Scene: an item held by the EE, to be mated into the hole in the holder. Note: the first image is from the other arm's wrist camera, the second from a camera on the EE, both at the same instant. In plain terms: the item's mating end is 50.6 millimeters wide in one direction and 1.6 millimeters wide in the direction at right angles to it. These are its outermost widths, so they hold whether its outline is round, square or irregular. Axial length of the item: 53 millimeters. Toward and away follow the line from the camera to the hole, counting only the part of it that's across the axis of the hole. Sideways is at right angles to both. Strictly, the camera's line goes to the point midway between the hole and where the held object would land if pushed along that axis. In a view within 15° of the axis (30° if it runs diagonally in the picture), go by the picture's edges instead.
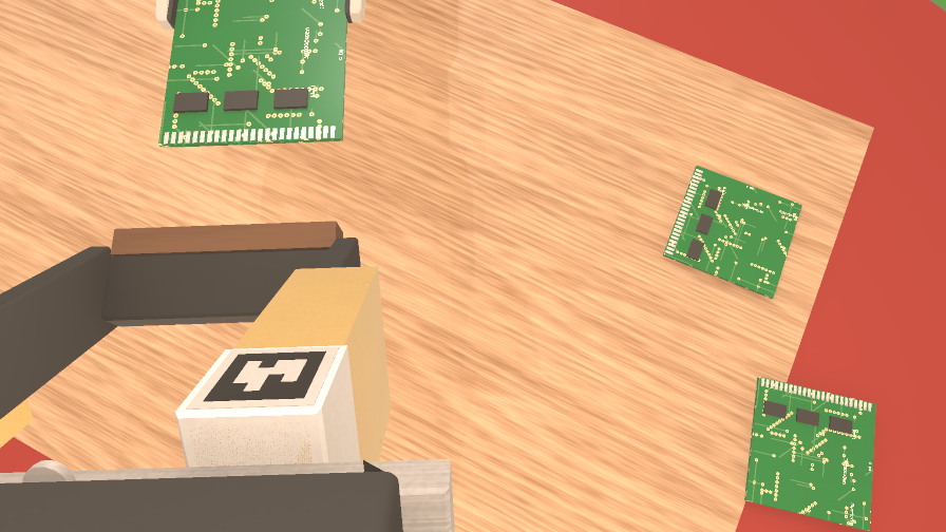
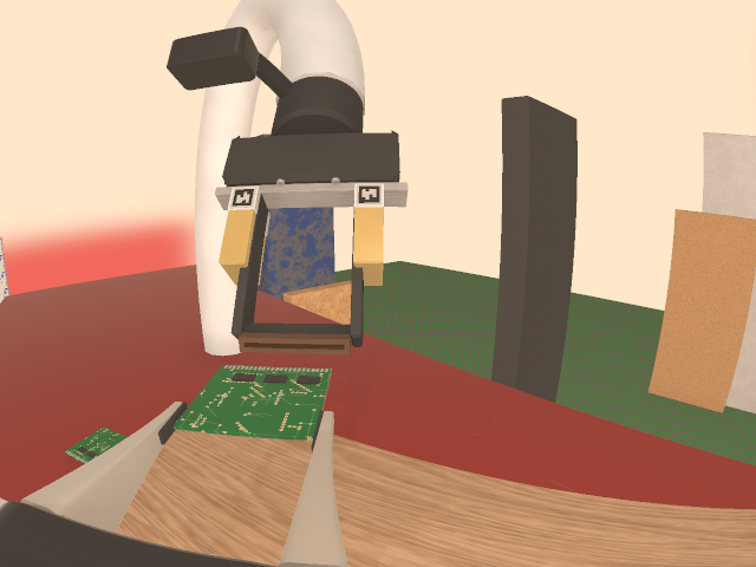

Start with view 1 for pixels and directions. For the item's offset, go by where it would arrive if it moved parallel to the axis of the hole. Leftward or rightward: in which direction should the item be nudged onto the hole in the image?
Leftward
